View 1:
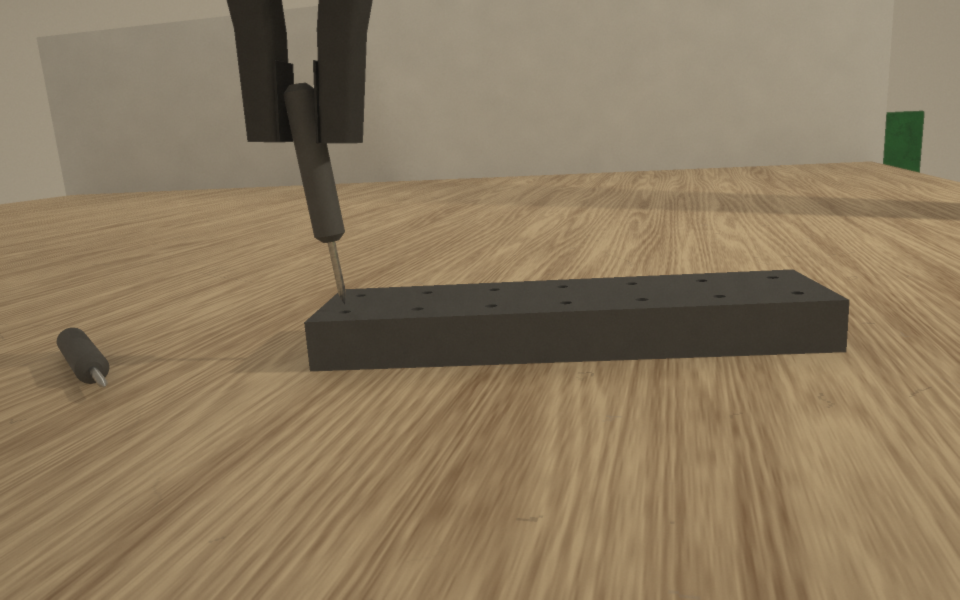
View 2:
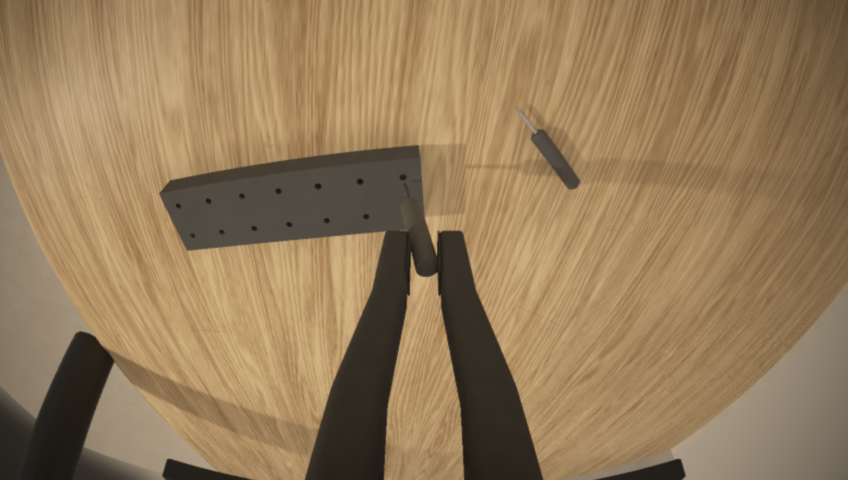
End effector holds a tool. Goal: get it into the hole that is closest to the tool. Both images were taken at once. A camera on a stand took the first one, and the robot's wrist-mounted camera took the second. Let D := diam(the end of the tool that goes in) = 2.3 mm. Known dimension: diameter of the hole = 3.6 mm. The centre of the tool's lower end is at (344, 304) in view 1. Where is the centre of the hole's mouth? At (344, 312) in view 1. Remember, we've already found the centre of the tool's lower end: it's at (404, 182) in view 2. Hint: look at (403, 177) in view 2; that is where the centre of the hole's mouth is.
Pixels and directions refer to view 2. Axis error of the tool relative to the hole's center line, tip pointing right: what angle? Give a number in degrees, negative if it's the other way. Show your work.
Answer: Tip at (404, 182)
50 mm back along its center line: (422, 249)
If it were straight, that would be at (408, 250)
The difference has a component of 14.1 px right
At about 2.64 px/mm, that's 14.1 / 2.64 = 5.3 mm
Its rear end leans asin(5.3 / 50) = 6° that way, so its tip points left
So: -6
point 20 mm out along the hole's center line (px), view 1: (337, 243)
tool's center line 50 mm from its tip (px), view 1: (307, 131)
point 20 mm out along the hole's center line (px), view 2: (404, 199)
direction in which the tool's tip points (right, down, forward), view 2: [-0.18, -0.62, 0.76]
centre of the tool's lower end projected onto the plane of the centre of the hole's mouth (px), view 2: (404, 181)
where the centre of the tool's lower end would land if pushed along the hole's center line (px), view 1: (345, 310)
